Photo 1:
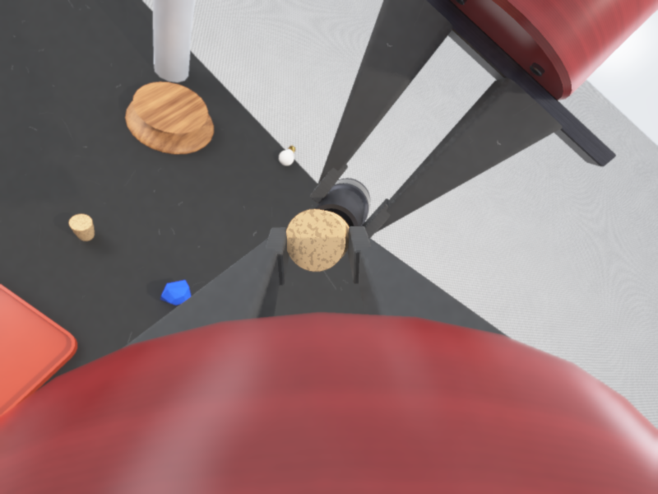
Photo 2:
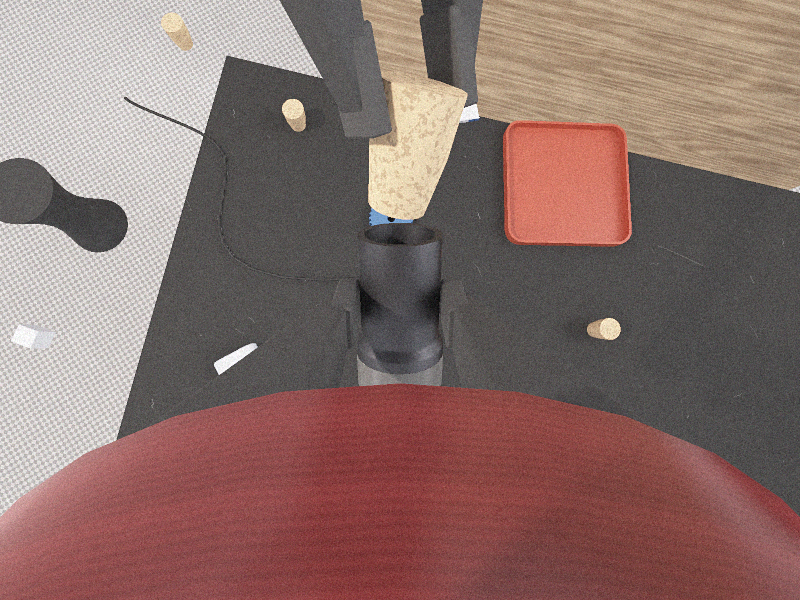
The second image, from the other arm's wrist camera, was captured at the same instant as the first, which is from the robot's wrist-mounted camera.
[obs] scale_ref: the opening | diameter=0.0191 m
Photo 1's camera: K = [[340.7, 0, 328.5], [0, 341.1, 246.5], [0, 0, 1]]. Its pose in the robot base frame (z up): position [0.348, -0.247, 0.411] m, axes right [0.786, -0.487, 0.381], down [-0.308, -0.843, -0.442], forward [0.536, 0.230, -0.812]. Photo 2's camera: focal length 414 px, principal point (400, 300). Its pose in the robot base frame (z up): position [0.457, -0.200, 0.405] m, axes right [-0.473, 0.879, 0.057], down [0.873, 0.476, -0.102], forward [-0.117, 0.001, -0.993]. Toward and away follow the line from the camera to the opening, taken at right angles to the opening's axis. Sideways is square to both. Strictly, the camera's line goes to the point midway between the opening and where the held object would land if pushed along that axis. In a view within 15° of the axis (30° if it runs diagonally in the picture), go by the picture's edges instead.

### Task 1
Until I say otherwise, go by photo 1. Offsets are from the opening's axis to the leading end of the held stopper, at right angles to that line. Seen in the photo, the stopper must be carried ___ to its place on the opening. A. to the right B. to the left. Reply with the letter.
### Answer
B
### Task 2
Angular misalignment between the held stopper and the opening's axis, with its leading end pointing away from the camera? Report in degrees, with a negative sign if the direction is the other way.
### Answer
+13.3
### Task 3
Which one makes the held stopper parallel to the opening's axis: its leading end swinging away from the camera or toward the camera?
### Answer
toward
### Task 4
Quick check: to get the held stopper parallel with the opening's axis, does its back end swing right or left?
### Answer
right
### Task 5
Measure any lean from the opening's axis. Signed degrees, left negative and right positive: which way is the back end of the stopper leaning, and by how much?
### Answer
-8.9°
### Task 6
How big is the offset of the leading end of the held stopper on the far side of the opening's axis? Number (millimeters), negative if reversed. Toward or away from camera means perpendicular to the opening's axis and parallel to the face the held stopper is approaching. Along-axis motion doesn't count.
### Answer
-1
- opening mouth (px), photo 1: (332, 230)
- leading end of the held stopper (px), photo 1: (332, 234)
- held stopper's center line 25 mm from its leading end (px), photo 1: (317, 239)
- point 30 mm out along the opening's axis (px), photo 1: (317, 258)
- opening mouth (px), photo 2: (400, 233)
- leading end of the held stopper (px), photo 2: (396, 206)
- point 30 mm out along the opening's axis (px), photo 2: (400, 110)
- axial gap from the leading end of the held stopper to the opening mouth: 8 mm
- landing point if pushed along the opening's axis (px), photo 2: (396, 235)
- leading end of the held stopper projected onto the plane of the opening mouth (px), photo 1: (335, 228)
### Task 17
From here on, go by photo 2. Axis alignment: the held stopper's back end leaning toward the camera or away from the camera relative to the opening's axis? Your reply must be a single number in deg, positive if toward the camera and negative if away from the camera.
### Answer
+11.1
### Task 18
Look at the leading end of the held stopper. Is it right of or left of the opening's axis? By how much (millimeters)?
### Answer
left, 1 mm
